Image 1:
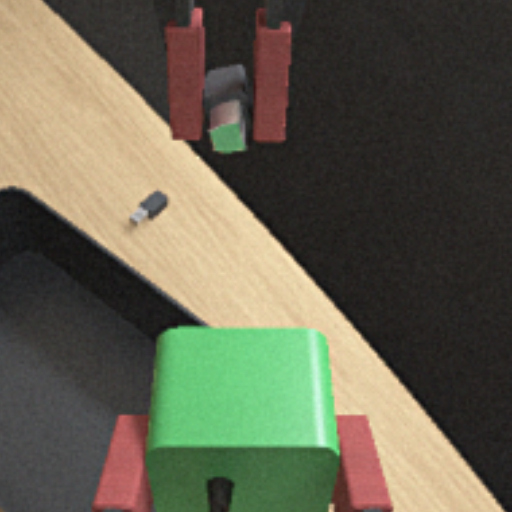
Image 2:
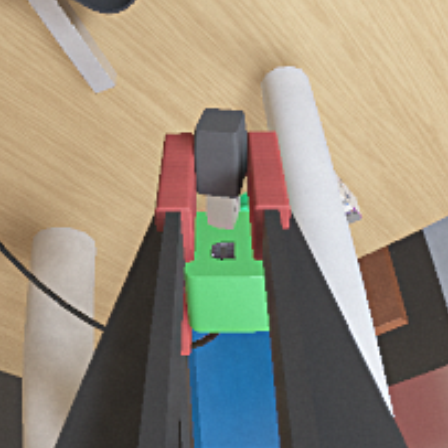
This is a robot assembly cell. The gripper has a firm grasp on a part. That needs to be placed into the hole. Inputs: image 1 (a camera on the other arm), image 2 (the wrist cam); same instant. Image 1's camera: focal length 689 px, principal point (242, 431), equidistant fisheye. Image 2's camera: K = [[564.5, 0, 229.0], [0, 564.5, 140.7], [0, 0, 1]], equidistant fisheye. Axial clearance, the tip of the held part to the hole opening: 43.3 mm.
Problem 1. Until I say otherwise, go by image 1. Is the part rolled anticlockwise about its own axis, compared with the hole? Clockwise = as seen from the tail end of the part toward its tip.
No
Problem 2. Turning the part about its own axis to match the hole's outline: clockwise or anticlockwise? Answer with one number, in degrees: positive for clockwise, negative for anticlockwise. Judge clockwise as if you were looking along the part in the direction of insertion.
-12.4
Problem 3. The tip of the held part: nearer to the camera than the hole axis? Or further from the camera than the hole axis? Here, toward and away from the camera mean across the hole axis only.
Nearer
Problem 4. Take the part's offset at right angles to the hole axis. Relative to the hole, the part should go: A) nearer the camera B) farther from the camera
B
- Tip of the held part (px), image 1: (227, 138)
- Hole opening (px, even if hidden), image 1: (222, 368)
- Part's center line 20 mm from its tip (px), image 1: (228, 101)
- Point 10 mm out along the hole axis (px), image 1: (223, 336)
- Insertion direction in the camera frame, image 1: [0.00, 0.81, -0.59]
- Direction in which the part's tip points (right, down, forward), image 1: [0.00, 0.81, -0.59]
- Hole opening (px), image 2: (223, 250)
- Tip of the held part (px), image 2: (223, 219)
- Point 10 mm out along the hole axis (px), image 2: (222, 230)
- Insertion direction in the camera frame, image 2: [0.01, 0.85, 0.53]
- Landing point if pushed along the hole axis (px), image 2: (225, 322)
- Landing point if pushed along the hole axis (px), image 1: (223, 252)
